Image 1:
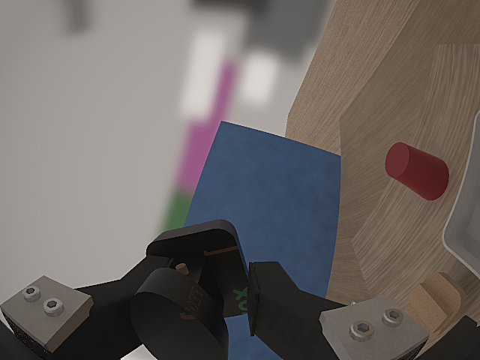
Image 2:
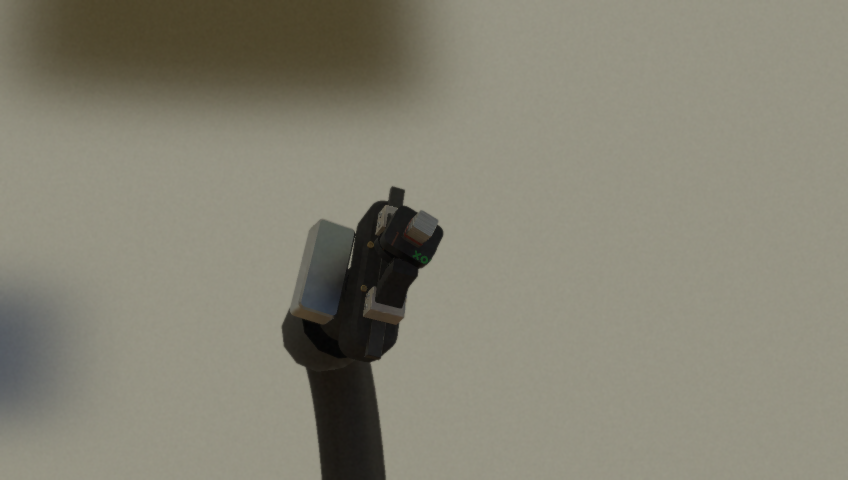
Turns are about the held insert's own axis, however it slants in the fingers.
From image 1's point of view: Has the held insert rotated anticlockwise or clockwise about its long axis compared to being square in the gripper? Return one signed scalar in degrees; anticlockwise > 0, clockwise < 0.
17
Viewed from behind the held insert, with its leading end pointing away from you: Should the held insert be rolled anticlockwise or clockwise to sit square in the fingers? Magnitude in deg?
Clockwise, 17 degrees
